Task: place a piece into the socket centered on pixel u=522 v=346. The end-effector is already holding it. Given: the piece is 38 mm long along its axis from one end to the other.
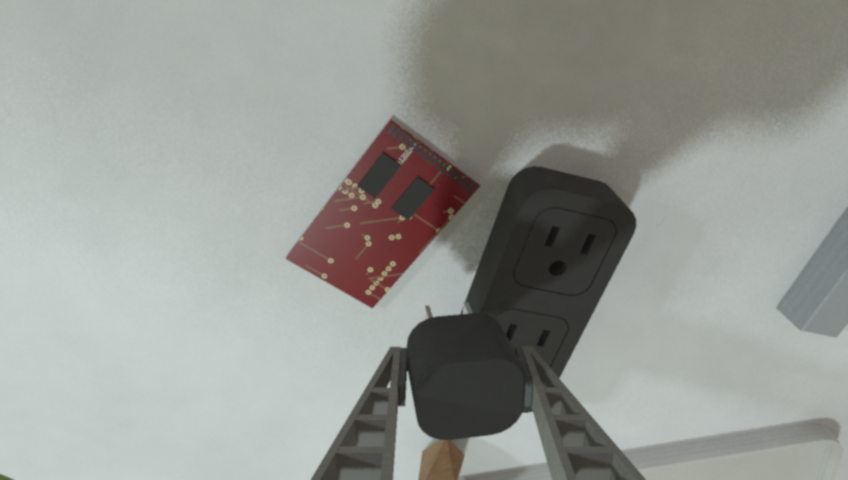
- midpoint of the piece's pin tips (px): (446, 325)
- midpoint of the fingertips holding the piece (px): (460, 356)
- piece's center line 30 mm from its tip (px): (465, 381)
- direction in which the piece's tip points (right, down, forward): [-0.14, -0.37, 0.92]
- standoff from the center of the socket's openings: 8.2 mm
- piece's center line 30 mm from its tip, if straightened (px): (456, 392)
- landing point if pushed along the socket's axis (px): (443, 310)
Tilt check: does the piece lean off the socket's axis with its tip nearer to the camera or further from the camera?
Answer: further
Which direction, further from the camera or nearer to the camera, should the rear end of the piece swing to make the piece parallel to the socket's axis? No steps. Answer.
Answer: further
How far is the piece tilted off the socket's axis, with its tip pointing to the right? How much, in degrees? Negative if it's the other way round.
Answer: -6
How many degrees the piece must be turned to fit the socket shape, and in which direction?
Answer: 15° clockwise
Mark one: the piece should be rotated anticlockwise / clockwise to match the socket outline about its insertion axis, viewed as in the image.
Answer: clockwise
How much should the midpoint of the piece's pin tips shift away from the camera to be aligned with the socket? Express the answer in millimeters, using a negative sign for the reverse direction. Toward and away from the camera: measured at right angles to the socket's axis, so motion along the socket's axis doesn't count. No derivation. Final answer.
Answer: 24.1
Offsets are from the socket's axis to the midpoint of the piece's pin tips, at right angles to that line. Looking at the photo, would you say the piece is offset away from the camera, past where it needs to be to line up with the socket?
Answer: No
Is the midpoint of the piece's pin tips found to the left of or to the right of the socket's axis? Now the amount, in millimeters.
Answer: left, 23.7 mm
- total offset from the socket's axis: 33.8 mm
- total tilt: 9°
